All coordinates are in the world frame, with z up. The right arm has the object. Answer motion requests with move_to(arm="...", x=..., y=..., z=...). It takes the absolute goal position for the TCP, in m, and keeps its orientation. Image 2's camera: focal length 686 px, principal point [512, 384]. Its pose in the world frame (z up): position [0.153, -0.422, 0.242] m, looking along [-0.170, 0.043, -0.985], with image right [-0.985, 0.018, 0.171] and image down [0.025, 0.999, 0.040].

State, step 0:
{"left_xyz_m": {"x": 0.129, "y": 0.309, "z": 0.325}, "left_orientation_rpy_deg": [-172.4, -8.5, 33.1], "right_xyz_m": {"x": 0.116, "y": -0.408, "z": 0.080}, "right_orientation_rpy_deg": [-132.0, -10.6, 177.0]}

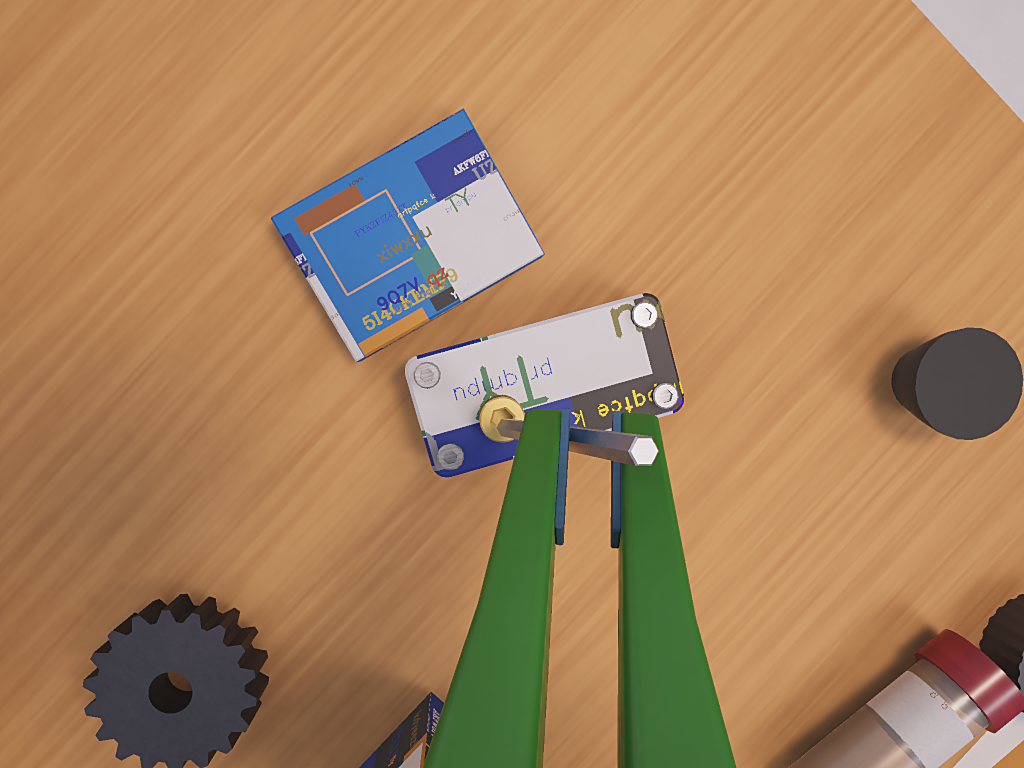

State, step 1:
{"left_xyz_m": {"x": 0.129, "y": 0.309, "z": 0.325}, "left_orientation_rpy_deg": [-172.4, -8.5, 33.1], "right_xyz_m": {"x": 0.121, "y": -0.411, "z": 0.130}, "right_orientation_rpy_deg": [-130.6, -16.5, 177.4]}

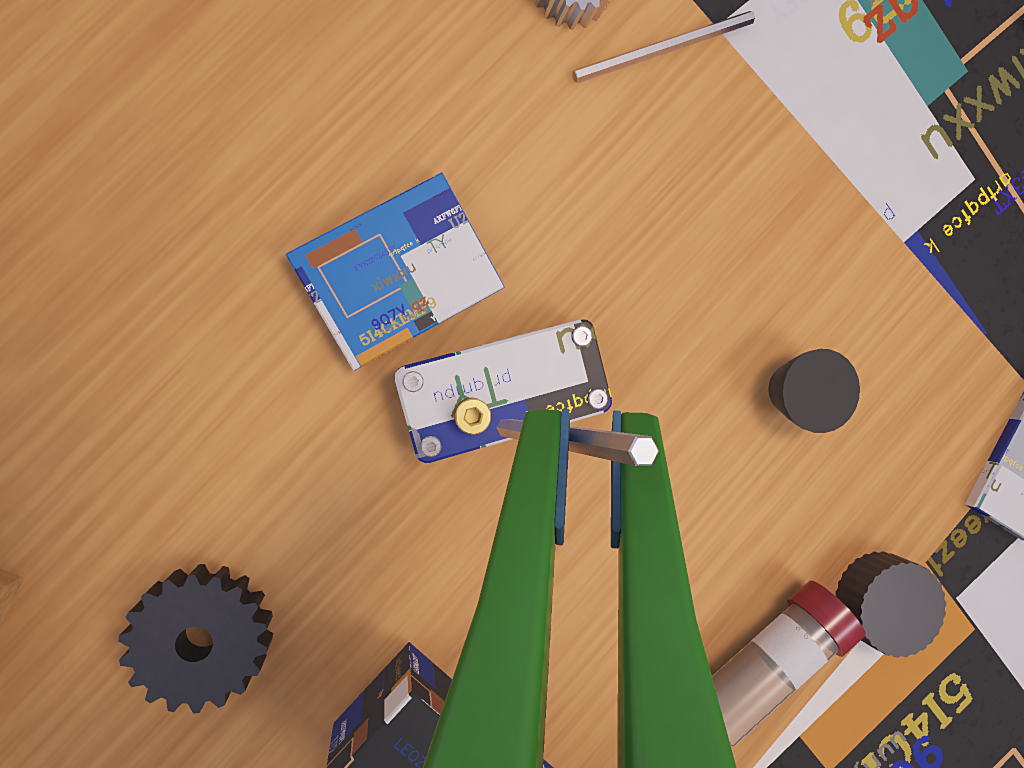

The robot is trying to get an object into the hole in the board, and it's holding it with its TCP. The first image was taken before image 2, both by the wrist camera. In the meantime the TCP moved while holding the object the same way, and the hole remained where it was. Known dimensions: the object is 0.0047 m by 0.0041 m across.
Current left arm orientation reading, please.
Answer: [-172.4, -8.5, 33.1]

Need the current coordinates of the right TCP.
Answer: {"x": 0.121, "y": -0.411, "z": 0.130}

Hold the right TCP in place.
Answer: move_to(arm="right", x=0.121, y=-0.411, z=0.130)
